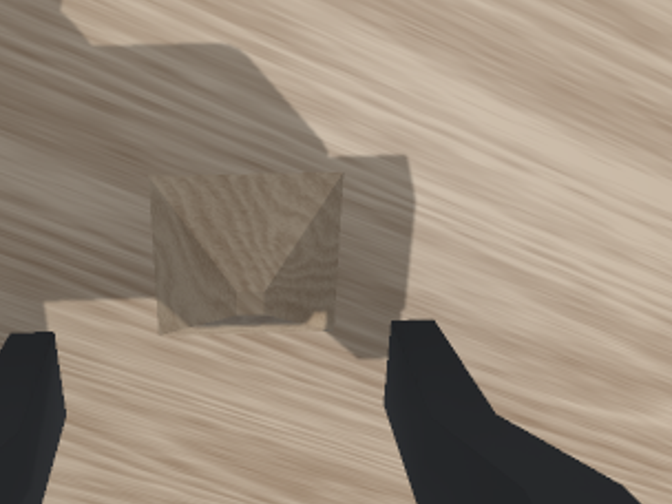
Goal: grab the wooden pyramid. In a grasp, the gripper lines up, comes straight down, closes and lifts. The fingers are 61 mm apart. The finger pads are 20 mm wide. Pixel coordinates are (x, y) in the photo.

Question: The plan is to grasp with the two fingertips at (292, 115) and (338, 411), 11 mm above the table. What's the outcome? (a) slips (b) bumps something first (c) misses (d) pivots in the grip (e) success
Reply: a
